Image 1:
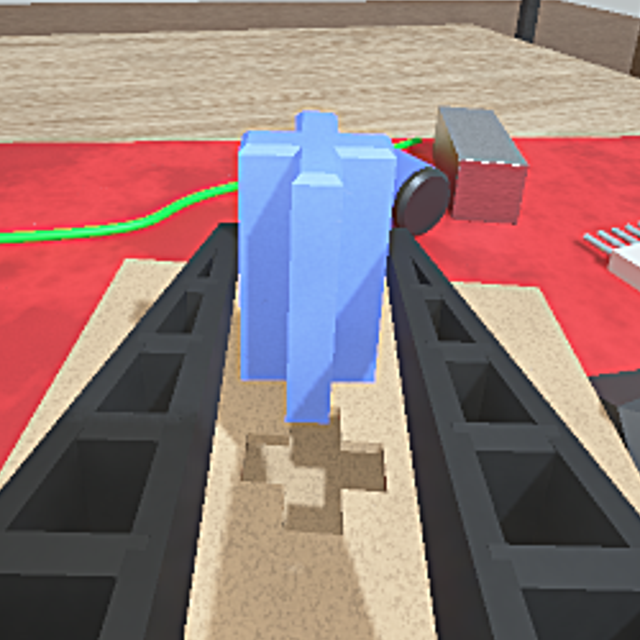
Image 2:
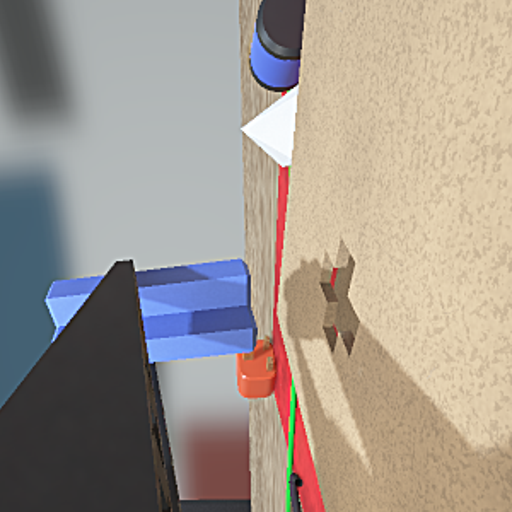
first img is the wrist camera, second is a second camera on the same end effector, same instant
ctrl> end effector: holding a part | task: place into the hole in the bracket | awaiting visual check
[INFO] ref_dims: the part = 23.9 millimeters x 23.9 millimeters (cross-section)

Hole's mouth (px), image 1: (314, 461)
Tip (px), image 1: (307, 370)
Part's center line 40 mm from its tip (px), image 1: (315, 182)
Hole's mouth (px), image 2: (336, 299)
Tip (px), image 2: (249, 307)
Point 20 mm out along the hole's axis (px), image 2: (250, 304)
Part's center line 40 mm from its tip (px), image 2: (91, 325)
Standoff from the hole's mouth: 20 mm
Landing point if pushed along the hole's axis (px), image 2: (332, 302)
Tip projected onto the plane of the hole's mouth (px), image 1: (302, 451)
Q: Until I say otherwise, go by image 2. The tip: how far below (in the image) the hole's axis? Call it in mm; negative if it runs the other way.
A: 1
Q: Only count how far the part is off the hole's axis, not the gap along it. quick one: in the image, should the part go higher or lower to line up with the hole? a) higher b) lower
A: a
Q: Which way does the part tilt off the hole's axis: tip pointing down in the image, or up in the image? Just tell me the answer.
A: Up
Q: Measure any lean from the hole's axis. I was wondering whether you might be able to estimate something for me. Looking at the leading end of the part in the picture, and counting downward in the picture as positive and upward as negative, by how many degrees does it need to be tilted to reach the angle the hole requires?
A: +3°
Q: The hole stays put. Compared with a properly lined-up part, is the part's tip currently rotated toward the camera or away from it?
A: The tip is rotated 2° away from the camera.
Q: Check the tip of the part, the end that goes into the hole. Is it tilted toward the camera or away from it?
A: Away from it
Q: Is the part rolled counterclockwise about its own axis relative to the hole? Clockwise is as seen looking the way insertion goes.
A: Yes
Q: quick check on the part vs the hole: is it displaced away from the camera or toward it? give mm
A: away from the camera, 3 mm
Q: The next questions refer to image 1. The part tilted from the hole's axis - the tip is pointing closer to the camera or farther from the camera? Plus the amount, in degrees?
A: Farther, 4°
